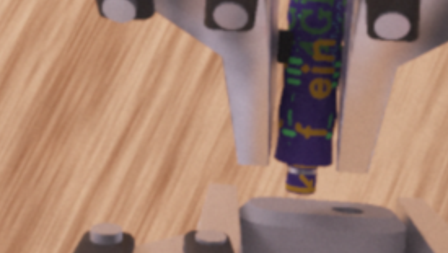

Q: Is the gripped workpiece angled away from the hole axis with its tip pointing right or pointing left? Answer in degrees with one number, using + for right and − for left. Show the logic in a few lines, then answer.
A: Tip at (300, 190)
30 mm back along its center line: (316, 19)
If it were straight, that would be at (314, 19)
The difference has a component of 2.9 px right
At about 5.78 px/mm, that's 2.9 / 5.78 = 0.5 mm
Its tail end leans asin(0.5 / 30) = 1° that way, so its tip points left
Final answer: -1

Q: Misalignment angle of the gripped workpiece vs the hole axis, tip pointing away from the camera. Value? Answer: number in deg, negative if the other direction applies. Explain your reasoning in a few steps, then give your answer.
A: If it were straight, the gripped workpiece would be seen about 79° from end-on
It's seen about 75° from end-on
Its tail end leans 79 - 75 = 4° towards the camera, so its tip points away from the camera
Final answer: 4

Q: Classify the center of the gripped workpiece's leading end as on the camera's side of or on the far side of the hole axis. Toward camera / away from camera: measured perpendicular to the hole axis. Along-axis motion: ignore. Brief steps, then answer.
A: Tip at (300, 190), hole at (347, 210)
Gap along the axis ≈ 3.7 mm
Pushed straight in, it lands at (298, 211)
Its miss has a component of 6.8 px towards the camera
Scale that way ≈ 1.17 px/mm
Offset = 6.8 / 1.17 = 5.8 mm
Final answer: camera's side

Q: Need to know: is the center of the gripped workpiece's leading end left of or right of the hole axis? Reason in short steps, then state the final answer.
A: Tip at (300, 190), hole at (347, 210)
Gap along the axis ≈ 3.7 mm
Pushed straight in, it lands at (298, 211)
Its miss has a component of 49.1 px left
Scale that way ≈ 5.65 px/mm
Offset = 49.1 / 5.65 = 8.7 mm
Final answer: left

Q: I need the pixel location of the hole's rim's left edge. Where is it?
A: (331, 208)

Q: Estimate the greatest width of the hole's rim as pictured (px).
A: 32

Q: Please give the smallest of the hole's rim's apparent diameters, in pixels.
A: 6

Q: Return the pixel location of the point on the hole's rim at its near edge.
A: (347, 213)

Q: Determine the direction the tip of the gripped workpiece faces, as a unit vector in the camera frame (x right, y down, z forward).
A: [-0.09, 0.99, 0.08]

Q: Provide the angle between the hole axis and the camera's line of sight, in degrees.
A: 78
